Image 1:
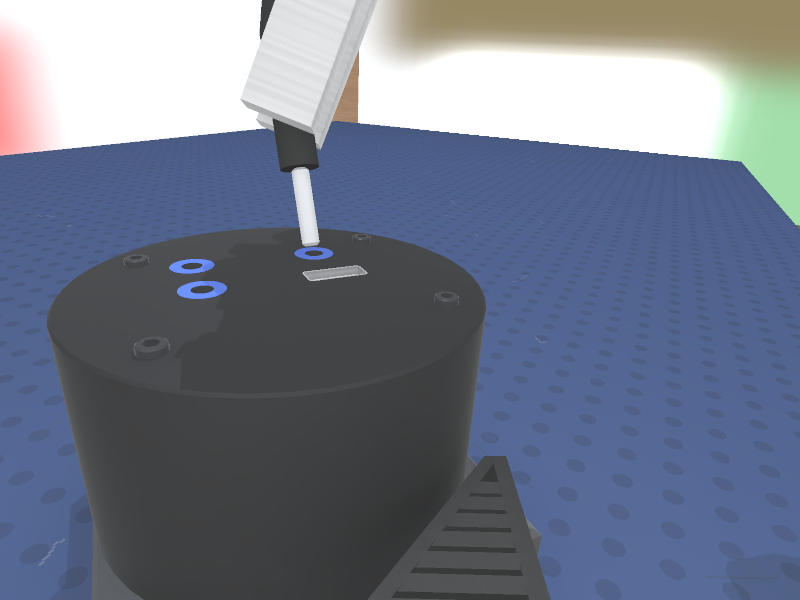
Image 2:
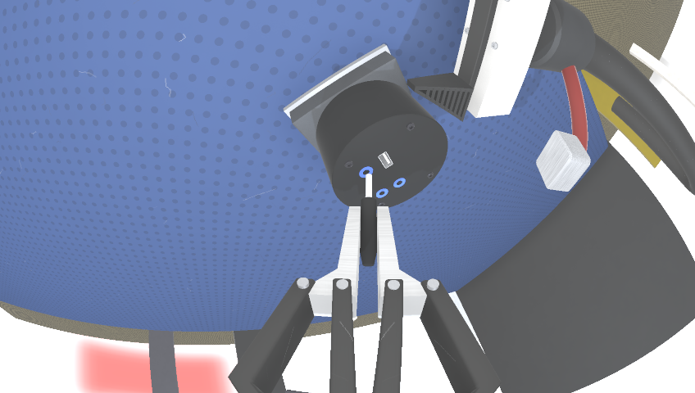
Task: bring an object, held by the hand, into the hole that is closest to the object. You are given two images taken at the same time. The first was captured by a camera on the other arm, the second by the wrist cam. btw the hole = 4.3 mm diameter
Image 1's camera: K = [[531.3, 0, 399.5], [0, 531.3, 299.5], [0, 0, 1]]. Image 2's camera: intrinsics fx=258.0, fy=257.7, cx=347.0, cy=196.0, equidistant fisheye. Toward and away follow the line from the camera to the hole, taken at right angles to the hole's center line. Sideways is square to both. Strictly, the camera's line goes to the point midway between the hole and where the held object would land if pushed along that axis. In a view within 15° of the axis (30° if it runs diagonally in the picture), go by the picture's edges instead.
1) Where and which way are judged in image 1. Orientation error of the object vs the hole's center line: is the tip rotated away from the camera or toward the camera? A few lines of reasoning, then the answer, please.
If it were straight, the object would be seen about 72° from end-on
It's seen about 93° from end-on
Its rear end leans 93 - 72 = 21° away from the camera, so its tip points toward the camera
Final answer: Toward
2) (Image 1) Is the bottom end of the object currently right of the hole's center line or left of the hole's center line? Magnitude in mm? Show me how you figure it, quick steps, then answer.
Tip at (311, 245), hole at (313, 253)
Gap along the axis ≈ 2.1 mm
Pushed straight in, it lands at (311, 254)
Its miss has a component of 2.5 px left
Scale that way ≈ 4.29 px/mm
Offset = 2.5 / 4.29 = 0.6 mm
Final answer: Left, 0.6 mm
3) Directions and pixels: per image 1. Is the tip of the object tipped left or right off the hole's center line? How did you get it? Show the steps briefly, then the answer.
Tip at (311, 245)
20 mm back along its center line: (298, 159)
If it were straight, that would be at (309, 158)
The difference has a component of 11.9 px left
At about 4.52 px/mm, that's 11.9 / 4.52 = 2.6 mm
Its rear end leans asin(2.6 / 20) = 7° that way, so its tip points right
Final answer: Right
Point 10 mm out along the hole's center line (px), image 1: (313, 211)
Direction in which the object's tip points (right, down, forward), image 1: [0.14, 0.99, 0.07]
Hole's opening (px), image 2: (366, 172)
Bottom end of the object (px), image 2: (368, 174)
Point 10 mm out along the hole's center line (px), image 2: (371, 183)
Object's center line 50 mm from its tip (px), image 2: (368, 254)
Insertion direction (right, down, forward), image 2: [-0.29, -0.73, 0.62]
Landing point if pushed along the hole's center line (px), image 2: (367, 172)
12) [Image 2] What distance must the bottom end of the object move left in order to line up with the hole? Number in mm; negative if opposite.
+0.7
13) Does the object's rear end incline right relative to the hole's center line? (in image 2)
No
